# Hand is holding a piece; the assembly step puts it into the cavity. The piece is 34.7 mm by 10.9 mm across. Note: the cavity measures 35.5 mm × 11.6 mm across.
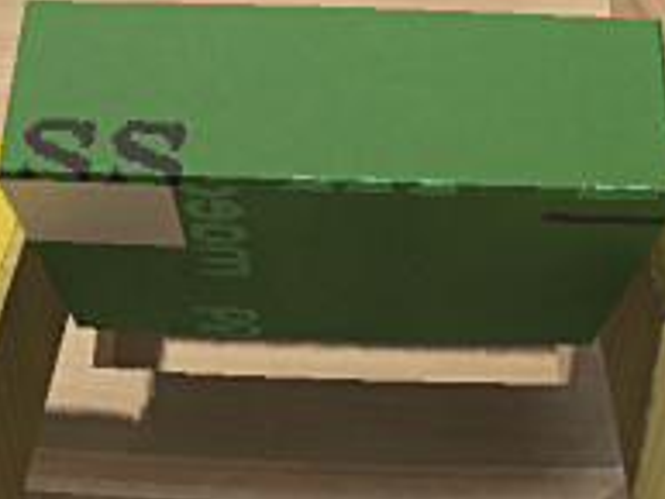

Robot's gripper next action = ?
It's lined up and straight, so push it straight in.
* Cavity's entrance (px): (337, 303)
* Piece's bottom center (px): (336, 266)
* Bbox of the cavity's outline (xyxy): [92, 222, 577, 383]
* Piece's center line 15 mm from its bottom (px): (338, 171)
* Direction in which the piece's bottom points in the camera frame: [0.00, 0.44, 0.90]
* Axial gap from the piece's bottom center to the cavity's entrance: 7.1 mm
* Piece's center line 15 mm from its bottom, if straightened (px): (339, 171)
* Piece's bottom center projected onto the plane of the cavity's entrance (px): (335, 301)
